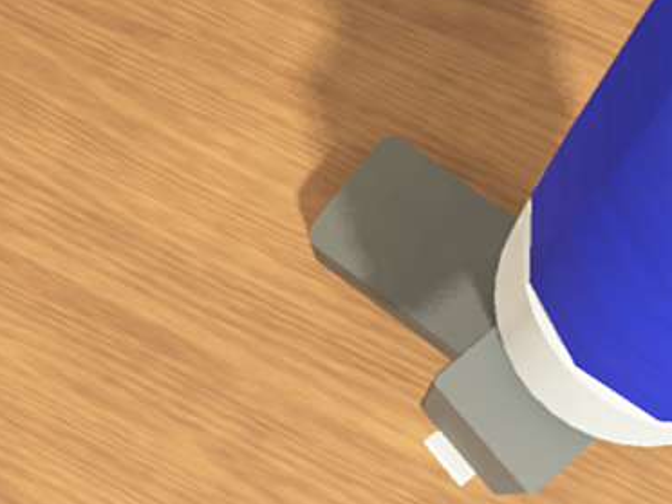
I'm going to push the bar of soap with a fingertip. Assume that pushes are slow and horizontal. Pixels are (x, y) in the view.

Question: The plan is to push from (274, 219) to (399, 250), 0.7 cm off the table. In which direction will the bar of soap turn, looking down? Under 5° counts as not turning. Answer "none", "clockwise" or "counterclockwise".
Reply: none
